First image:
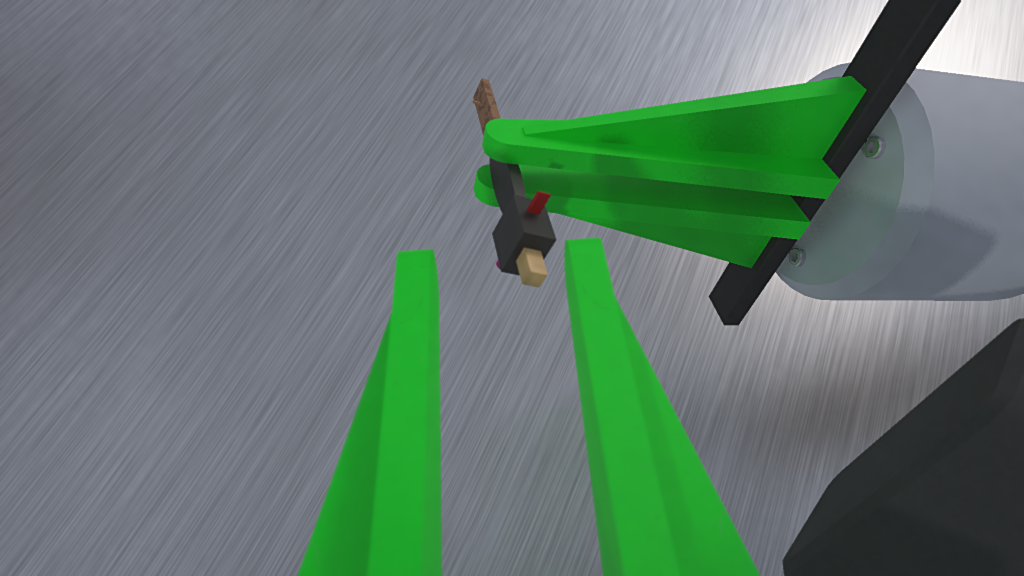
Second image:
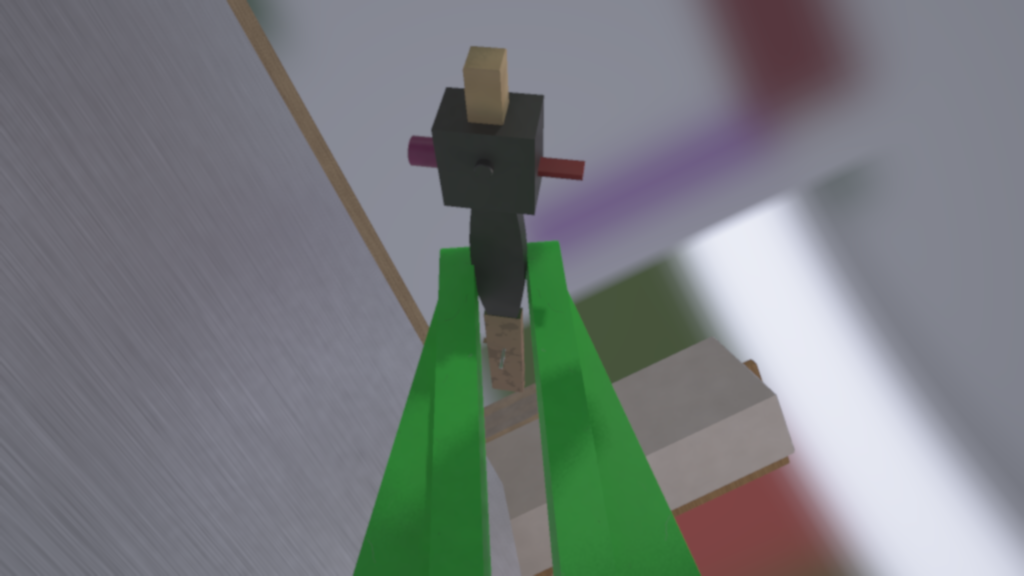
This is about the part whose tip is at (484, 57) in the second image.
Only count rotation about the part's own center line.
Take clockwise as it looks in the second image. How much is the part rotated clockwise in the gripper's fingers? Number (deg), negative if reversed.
13.2
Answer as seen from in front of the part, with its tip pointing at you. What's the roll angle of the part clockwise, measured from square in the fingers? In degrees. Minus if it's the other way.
13.2
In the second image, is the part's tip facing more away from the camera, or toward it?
Toward
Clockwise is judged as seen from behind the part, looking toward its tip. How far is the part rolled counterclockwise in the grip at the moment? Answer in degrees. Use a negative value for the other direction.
13.2
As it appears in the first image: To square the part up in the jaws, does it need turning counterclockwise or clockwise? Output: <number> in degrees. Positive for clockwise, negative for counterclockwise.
-13.2
